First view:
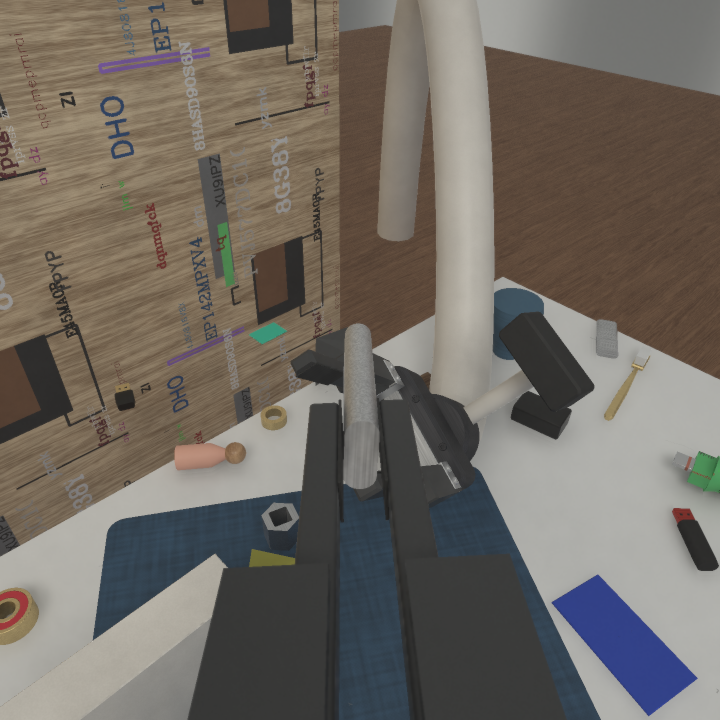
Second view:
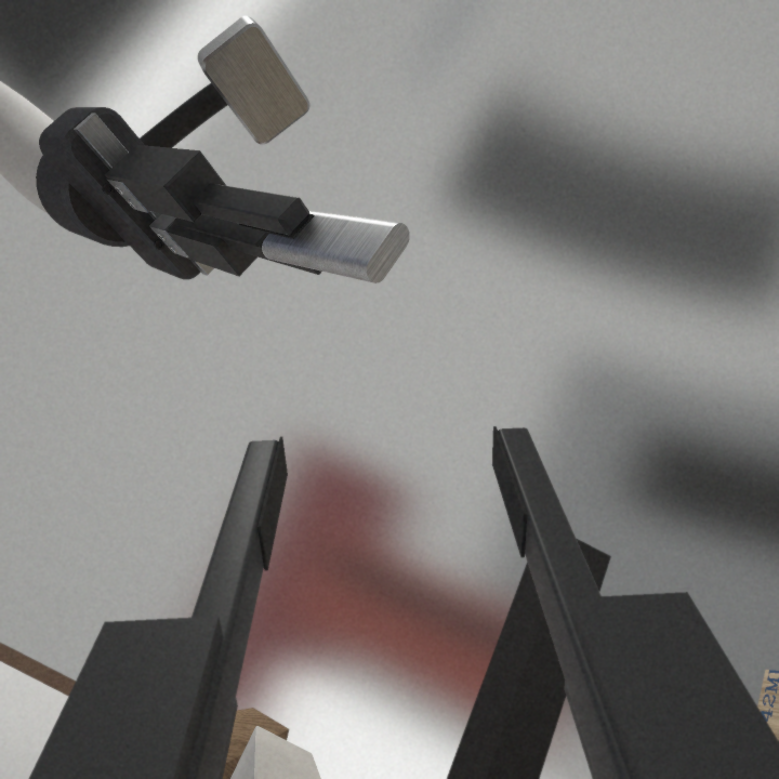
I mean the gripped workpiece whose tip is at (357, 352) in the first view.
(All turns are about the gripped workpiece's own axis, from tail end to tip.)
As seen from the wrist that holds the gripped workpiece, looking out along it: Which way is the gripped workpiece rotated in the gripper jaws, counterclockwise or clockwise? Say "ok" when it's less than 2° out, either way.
Clockwise
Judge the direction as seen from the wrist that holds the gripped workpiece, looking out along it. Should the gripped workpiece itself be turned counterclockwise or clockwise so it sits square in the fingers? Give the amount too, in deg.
Counterclockwise, 5°
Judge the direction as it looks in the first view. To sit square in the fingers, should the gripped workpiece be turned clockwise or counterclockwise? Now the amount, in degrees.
Counterclockwise, 5°
